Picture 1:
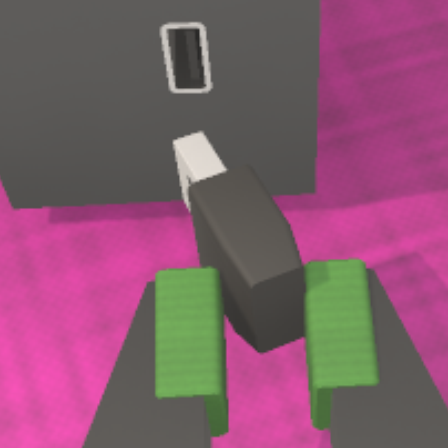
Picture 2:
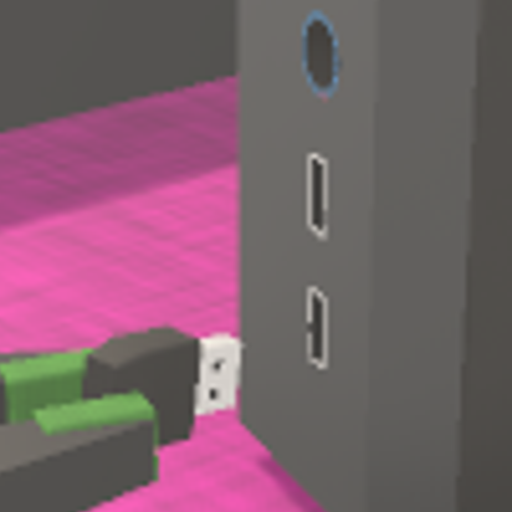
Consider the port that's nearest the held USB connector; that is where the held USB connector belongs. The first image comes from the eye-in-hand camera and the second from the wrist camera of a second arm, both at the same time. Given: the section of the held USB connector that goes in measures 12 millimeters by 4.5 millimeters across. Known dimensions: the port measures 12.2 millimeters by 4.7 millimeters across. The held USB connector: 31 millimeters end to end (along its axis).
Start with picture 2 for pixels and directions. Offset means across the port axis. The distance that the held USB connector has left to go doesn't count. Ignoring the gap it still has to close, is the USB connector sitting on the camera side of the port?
No

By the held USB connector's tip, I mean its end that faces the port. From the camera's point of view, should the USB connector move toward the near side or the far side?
Toward the near side.

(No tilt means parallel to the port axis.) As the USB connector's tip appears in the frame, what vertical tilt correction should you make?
Tip tilted down

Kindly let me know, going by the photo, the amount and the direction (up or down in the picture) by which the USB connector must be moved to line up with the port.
Up, 4.5 mm

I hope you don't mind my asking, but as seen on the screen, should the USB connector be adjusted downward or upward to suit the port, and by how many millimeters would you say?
Upward, 4.5 mm

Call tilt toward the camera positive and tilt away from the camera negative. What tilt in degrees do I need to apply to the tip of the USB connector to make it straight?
+23.1°
